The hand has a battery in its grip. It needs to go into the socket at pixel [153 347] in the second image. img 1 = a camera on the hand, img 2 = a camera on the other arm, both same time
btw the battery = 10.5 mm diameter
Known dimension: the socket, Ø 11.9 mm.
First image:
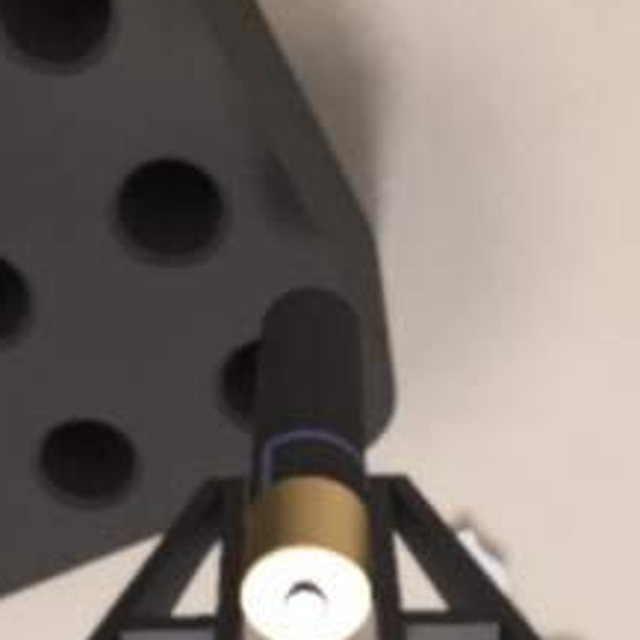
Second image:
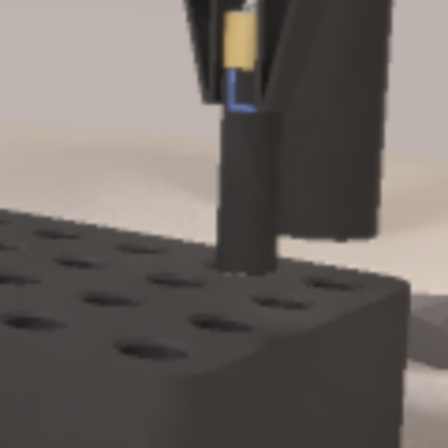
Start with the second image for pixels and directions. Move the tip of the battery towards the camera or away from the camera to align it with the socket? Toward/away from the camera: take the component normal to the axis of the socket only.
Towards
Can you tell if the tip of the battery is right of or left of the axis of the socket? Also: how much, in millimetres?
Right, 15 mm
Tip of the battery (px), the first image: (310, 329)
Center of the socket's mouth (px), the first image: (270, 386)
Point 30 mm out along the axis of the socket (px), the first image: (268, 541)
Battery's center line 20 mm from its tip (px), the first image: (308, 434)
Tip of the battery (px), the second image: (245, 271)
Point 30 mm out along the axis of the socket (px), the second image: (163, 170)
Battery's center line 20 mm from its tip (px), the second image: (250, 153)
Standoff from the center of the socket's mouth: 13 mm
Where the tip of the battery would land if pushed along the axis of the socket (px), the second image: (241, 347)
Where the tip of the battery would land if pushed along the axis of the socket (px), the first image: (308, 272)
